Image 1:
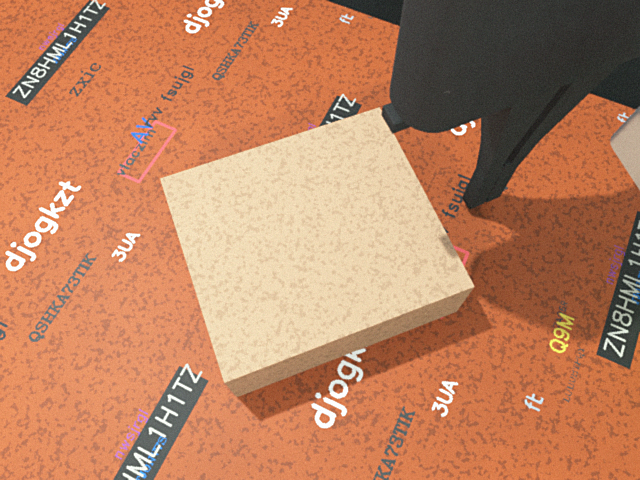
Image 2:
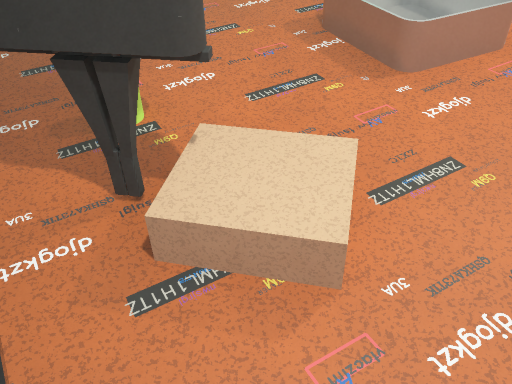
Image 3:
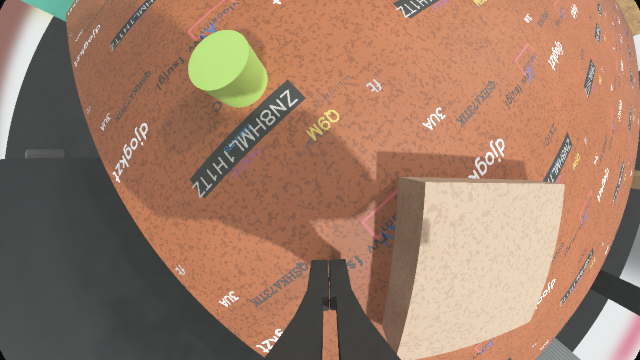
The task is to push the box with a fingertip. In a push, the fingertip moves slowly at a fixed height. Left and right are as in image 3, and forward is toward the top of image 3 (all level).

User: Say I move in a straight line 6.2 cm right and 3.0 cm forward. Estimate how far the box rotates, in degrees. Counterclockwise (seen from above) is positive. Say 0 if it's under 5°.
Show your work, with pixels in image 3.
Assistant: The push goes from (328, 265) to (440, 209).
In image 3, it goes mostly right.
The center of mass is at (483, 264). Projected to the push's height, it's at (472, 257).
The push's line passes above the center of mass.
Pushing right, above the center of mass, turns it clockwise.
Answer: -22

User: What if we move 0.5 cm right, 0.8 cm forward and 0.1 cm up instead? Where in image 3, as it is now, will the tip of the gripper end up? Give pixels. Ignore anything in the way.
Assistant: (339, 253)

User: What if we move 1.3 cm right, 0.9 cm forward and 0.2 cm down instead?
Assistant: (352, 249)

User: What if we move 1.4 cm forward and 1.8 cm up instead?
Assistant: (329, 255)
